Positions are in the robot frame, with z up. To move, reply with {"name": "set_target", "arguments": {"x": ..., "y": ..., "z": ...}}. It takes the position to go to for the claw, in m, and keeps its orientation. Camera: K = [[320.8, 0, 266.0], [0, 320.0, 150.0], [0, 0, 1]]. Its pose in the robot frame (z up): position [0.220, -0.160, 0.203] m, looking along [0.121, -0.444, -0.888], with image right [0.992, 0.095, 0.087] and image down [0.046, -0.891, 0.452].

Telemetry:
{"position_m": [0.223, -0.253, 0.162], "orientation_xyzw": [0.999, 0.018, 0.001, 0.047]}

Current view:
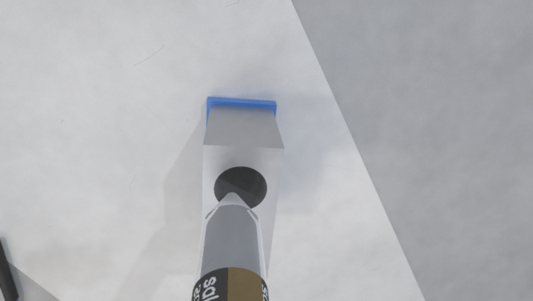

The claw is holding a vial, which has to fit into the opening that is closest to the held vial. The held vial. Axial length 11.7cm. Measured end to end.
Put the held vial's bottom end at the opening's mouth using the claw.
{"name": "set_target", "arguments": {"x": 0.227, "y": -0.249, "z": 0.160}}
